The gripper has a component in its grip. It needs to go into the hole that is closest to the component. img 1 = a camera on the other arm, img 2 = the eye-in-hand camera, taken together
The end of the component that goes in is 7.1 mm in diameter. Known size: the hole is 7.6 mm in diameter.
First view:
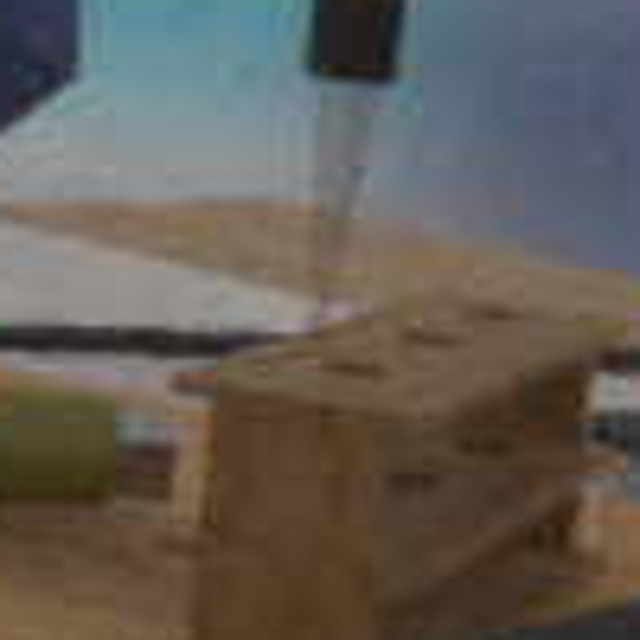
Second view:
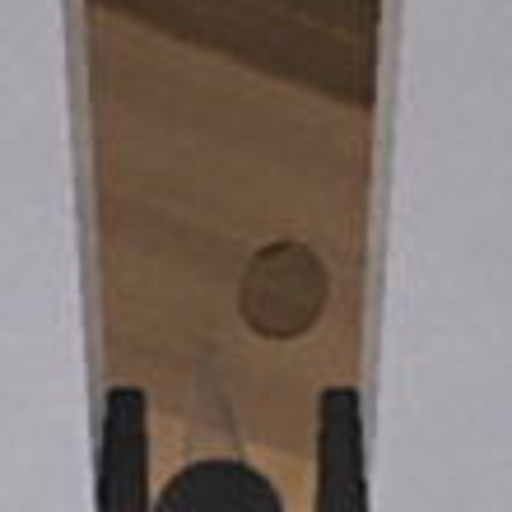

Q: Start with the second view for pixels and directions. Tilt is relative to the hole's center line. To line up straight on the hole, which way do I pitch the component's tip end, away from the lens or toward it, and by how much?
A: Toward the lens, 3°
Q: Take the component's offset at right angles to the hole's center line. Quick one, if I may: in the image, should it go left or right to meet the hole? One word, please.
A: right
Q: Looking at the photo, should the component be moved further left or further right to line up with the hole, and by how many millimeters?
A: Further right, 7.3 mm
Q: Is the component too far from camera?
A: Yes
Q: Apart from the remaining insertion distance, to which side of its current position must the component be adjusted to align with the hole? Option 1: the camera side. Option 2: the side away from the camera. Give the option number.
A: 1
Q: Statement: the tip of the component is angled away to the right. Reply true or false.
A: true
